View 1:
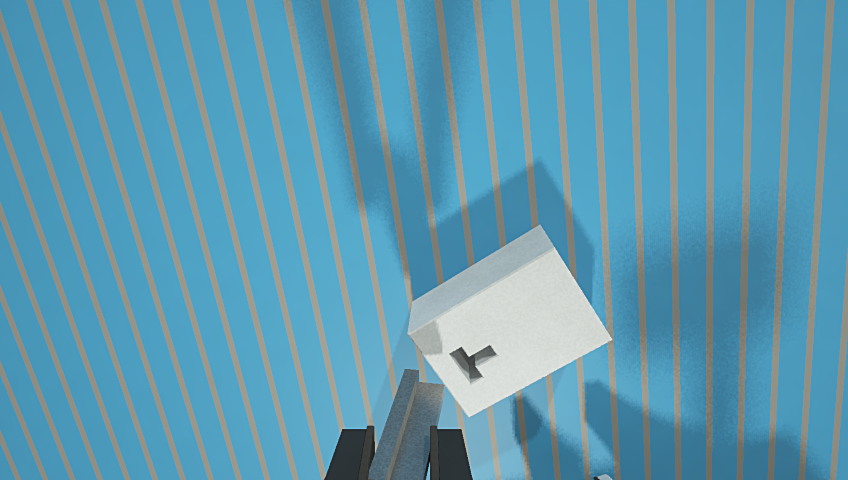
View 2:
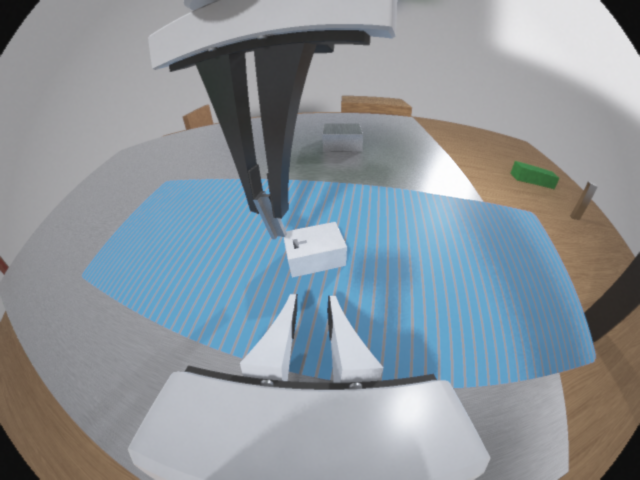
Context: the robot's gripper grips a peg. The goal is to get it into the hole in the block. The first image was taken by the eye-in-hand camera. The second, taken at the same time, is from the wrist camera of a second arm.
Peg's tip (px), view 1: (424, 387)
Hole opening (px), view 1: (476, 360)
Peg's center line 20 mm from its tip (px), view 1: (411, 434)
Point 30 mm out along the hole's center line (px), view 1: (482, 420)
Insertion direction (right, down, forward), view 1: [0.04, -0.29, 0.96]
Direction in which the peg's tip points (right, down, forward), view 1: [0.17, -0.35, 0.92]
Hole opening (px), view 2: (299, 242)
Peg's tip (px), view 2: (280, 235)
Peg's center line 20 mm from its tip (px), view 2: (272, 217)
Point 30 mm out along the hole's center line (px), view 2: (295, 215)
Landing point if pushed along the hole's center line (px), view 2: (282, 242)
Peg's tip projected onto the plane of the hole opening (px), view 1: (425, 371)

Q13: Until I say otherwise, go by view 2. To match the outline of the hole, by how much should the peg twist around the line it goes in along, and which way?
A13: Anticlockwise, 34°.

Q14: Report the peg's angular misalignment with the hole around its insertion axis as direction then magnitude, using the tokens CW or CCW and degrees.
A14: CW 34

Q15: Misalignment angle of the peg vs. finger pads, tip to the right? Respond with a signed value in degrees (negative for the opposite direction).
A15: 10

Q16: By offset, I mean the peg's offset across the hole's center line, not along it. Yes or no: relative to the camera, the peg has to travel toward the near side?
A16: Yes

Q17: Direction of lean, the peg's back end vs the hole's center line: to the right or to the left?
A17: Left

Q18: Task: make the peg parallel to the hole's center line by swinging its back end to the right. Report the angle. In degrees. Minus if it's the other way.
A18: 9
